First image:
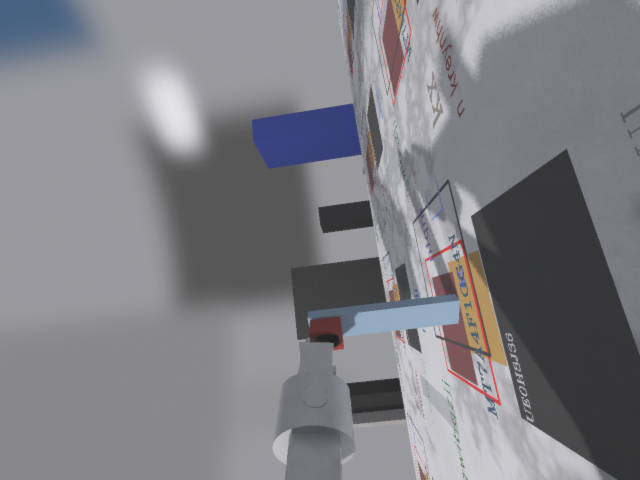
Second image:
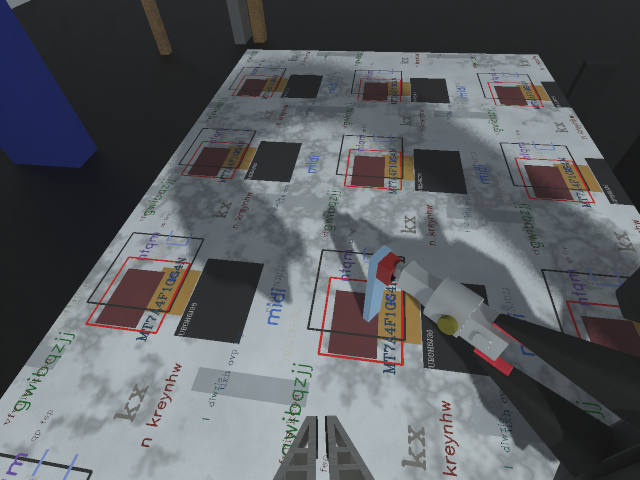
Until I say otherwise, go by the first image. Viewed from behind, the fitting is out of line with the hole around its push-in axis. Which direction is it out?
Clockwise
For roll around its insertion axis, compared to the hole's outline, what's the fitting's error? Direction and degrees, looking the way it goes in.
Clockwise 10.2°
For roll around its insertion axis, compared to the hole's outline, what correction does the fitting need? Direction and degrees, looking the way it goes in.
Counterclockwise 10.2°
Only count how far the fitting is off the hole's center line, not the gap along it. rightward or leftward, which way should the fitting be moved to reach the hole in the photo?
rightward
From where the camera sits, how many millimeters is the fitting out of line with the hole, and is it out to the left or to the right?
5.7 mm, to the left
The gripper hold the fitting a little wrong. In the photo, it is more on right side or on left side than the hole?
Left side
